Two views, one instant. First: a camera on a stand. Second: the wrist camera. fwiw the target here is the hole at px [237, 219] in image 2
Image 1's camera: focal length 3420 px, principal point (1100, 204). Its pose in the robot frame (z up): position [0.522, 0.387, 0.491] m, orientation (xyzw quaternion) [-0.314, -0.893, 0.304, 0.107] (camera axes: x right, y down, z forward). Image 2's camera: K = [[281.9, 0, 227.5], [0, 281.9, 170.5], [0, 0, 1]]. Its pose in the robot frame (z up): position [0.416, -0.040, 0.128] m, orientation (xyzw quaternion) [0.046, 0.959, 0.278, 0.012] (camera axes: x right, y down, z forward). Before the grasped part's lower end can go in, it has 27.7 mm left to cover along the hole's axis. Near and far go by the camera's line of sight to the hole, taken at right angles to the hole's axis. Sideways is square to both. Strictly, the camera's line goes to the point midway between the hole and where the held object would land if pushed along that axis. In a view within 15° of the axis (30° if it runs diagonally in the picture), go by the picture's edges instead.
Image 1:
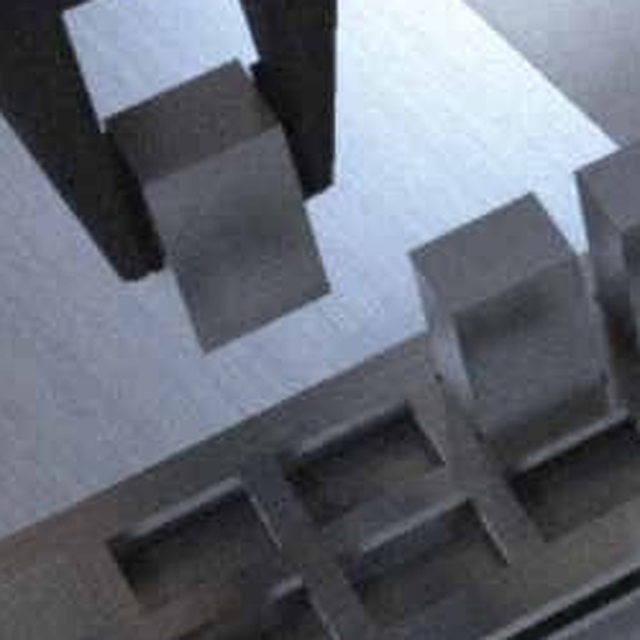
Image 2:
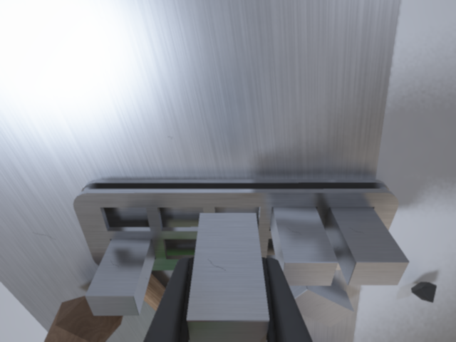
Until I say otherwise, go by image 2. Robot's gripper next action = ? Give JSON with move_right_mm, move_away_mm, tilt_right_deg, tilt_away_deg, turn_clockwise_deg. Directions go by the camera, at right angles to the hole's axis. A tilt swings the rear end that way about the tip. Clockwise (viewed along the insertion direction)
{"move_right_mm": 4.4, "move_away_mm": 20.8, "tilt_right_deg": 0, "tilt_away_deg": 0, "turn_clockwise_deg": 0}
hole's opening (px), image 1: (360, 459)
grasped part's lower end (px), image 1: (247, 291)
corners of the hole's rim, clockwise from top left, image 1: (272, 456), (402, 391), (448, 462), (316, 530)
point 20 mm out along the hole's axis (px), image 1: (339, 391)
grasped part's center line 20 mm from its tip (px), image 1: (222, 218)
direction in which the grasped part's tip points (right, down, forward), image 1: [0.00, 0.60, 0.80]
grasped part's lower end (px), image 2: (227, 226)
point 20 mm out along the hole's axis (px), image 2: (238, 247)
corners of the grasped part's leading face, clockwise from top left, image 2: (200, 212), (255, 212), (254, 240), (201, 240)
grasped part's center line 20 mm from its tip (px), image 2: (227, 266)
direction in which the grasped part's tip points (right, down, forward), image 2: [0.00, -0.54, 0.84]
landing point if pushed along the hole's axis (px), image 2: (227, 188)
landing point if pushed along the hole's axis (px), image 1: (280, 387)
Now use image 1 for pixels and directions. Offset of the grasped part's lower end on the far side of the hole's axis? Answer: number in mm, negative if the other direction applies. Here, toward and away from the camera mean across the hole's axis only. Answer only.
19.4
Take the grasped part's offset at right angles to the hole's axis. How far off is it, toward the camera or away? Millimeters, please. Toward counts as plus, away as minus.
-19.4 mm
